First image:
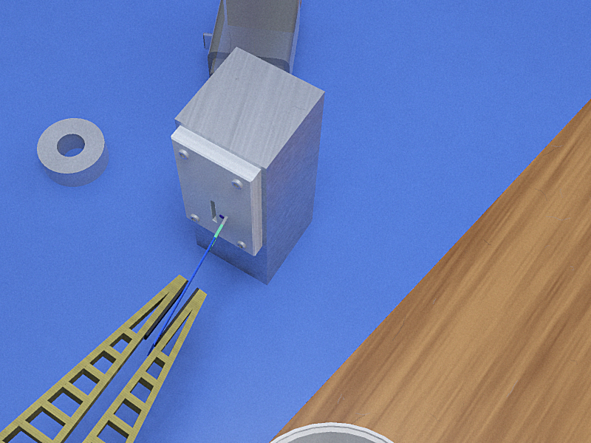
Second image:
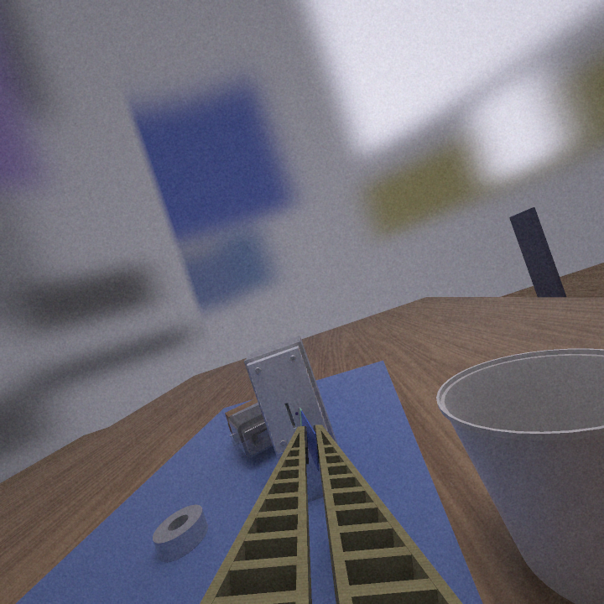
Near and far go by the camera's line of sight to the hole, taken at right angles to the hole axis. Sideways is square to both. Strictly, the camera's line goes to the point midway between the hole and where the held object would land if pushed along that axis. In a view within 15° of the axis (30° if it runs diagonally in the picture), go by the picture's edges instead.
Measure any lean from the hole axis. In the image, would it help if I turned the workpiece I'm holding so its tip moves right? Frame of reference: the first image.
Yes

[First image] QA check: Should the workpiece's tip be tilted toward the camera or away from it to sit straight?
The tip should be tilted 8° toward the camera.

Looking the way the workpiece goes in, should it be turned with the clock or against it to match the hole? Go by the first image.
Against it

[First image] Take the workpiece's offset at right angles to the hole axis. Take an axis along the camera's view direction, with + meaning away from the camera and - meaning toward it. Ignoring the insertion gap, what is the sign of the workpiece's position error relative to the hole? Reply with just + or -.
+

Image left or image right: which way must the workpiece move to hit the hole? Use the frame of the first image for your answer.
Image left

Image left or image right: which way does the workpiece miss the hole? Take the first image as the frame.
Image right
